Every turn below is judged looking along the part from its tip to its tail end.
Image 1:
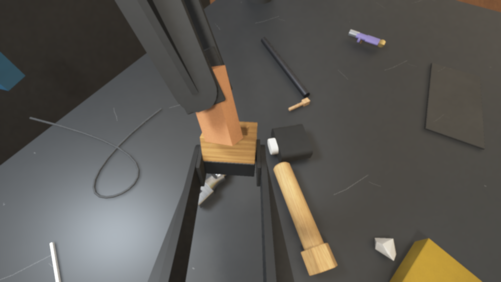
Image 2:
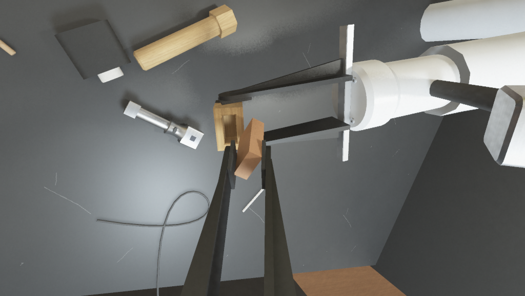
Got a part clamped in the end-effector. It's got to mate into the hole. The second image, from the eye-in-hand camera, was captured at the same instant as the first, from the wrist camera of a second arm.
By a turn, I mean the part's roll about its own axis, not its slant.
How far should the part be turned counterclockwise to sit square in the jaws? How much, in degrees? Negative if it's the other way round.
-30.5
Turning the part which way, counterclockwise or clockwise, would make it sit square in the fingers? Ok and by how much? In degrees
Clockwise, 30.5 degrees
